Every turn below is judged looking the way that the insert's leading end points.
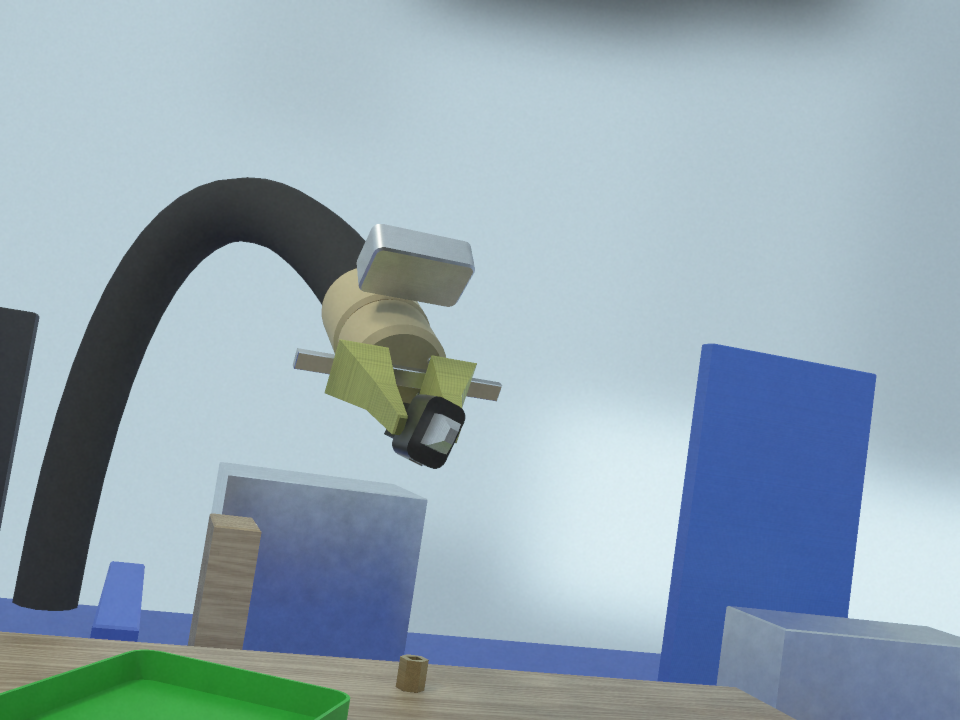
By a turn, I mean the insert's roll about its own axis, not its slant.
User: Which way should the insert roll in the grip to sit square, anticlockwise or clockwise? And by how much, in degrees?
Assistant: clockwise, 18 degrees
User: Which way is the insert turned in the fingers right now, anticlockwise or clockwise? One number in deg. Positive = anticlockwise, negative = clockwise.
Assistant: 18
